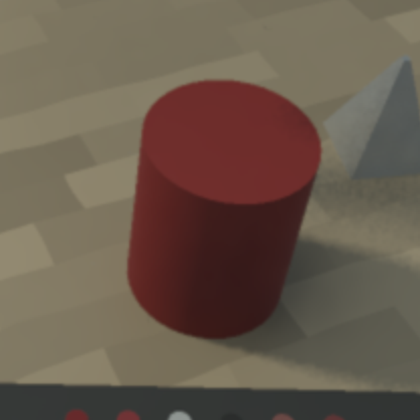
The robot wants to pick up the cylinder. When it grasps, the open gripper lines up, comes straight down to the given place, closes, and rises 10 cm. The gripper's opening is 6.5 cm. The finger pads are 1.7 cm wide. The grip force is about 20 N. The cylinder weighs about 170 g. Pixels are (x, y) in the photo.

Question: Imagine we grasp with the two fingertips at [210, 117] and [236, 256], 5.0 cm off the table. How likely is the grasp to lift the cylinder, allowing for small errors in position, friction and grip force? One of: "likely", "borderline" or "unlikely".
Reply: likely
